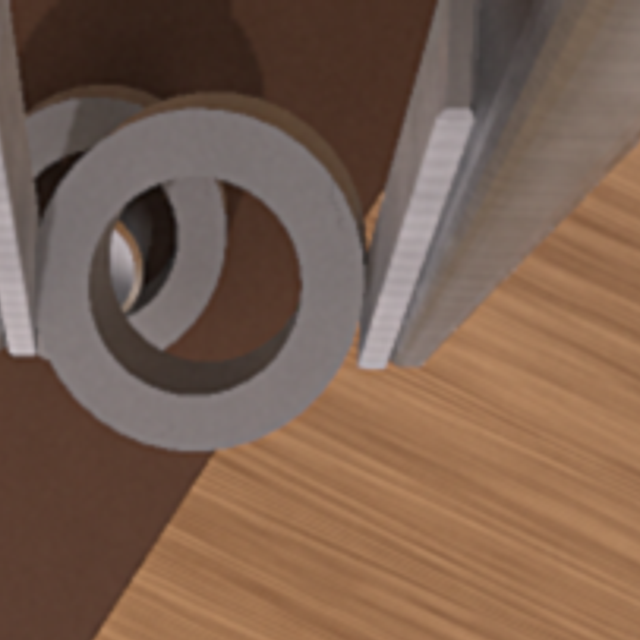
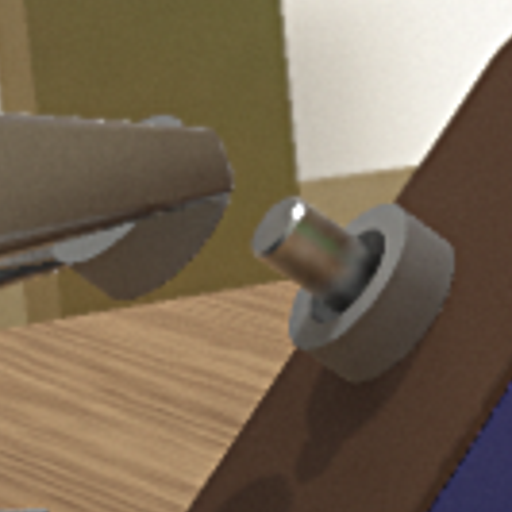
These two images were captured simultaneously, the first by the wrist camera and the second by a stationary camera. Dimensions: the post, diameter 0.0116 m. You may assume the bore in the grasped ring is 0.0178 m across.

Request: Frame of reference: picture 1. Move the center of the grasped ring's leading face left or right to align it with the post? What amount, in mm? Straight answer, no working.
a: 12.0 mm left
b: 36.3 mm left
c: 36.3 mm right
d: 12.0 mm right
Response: a

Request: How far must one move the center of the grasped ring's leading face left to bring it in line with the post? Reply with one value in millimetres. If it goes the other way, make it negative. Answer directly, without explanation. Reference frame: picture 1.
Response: 12.0

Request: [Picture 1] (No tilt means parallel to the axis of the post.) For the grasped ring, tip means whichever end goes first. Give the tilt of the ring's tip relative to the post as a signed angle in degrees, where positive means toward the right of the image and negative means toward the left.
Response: +6°

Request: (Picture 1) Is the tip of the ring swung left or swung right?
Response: It's swung right.

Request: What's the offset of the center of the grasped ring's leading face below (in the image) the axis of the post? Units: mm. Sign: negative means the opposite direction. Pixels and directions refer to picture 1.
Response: -3.7

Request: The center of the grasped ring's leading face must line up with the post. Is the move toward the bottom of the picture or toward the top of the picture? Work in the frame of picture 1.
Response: down
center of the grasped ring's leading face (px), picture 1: (208, 262)
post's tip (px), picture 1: (82, 273)
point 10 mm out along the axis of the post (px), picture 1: (72, 299)
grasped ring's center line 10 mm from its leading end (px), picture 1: (193, 289)
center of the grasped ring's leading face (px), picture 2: (168, 227)
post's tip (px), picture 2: (274, 224)
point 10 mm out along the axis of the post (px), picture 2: (221, 187)
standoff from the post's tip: 10.1 mm
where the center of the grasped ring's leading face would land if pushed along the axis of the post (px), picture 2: (221, 263)
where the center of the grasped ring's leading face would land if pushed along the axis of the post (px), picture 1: (209, 237)

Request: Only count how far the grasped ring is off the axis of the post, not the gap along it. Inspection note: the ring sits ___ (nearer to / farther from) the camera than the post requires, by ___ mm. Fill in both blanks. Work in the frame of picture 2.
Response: Farther from, 8.0 mm

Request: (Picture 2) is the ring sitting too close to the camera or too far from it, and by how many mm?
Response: too far from the camera, 8.0 mm
